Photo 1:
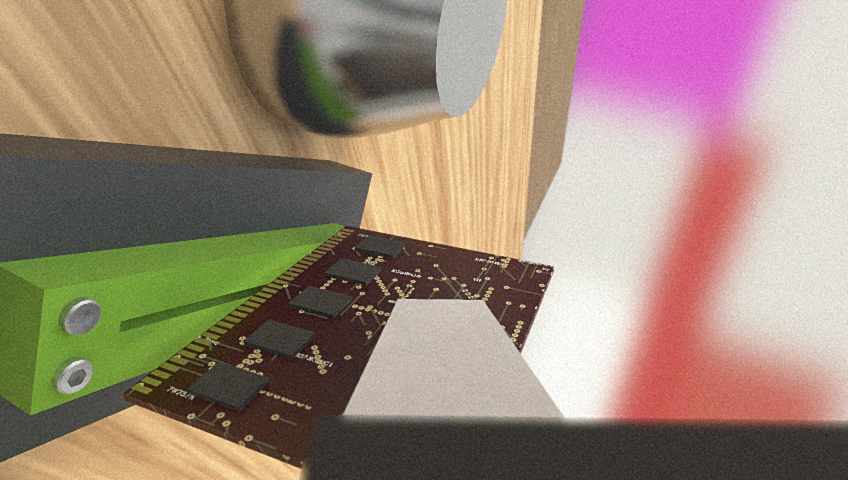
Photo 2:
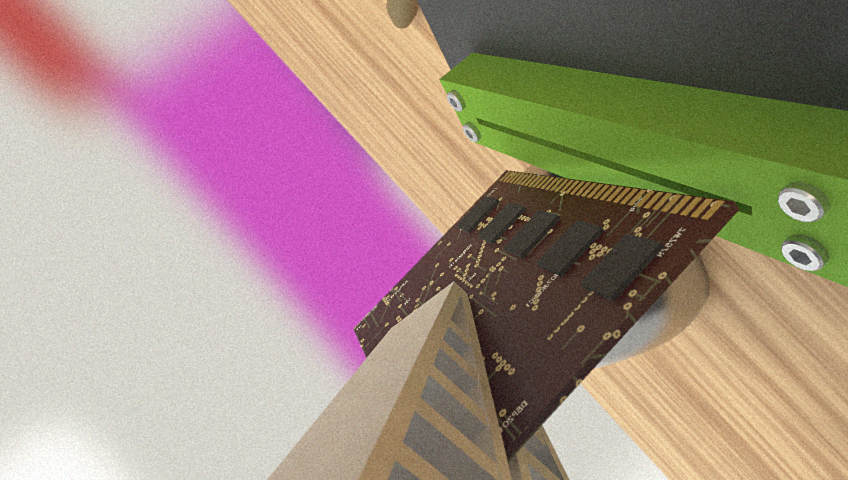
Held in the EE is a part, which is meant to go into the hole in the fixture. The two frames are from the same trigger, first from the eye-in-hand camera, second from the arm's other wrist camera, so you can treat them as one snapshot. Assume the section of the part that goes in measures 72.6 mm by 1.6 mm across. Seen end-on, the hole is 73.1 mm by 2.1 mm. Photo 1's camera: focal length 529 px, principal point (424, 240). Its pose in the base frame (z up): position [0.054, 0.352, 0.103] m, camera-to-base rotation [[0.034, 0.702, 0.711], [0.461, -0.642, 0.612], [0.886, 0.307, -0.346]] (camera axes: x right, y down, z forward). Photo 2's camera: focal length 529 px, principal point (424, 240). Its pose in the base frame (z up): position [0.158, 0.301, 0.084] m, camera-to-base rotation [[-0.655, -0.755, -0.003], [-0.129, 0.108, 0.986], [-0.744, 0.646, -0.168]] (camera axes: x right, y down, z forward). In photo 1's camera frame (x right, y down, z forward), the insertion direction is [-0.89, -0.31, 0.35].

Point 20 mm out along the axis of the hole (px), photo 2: (509, 215)

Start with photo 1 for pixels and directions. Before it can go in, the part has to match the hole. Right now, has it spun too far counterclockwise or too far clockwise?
counterclockwise

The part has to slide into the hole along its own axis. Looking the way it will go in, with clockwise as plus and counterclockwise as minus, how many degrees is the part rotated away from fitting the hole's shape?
-18°
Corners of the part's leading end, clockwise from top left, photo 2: (509, 169), (726, 199), (731, 207), (512, 174)
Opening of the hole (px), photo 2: (578, 154)
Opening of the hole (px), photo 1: (261, 289)
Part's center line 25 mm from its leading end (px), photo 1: (361, 316)
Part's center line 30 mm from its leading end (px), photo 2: (483, 290)

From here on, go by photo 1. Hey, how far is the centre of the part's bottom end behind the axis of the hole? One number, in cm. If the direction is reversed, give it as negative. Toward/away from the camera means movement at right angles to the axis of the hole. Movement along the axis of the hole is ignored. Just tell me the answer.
-0.6

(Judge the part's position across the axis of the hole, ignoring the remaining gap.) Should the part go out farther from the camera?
Yes
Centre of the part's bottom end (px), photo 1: (262, 290)
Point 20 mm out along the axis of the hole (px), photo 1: (331, 319)
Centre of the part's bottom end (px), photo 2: (586, 182)
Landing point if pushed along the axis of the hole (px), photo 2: (601, 169)

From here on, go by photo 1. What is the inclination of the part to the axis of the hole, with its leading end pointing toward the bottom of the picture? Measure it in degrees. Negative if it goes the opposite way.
7

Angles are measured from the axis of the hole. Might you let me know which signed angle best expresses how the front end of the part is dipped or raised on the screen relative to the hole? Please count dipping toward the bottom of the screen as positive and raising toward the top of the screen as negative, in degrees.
+7°
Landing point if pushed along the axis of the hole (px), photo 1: (247, 284)
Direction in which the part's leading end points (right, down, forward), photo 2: [0.69, -0.72, 0.07]

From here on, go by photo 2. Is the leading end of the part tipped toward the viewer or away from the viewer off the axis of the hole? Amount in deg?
Toward, 6 deg

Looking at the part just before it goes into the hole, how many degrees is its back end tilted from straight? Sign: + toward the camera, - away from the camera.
-6°
